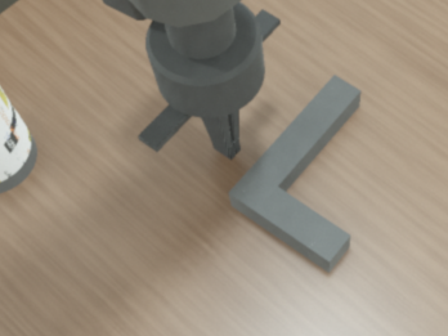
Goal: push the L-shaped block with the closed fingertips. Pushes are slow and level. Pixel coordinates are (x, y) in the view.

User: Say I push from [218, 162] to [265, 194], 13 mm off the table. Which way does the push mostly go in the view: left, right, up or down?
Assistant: right

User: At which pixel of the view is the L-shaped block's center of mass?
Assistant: [299, 174]

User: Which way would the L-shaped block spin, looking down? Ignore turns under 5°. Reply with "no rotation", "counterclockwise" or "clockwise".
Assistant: counterclockwise
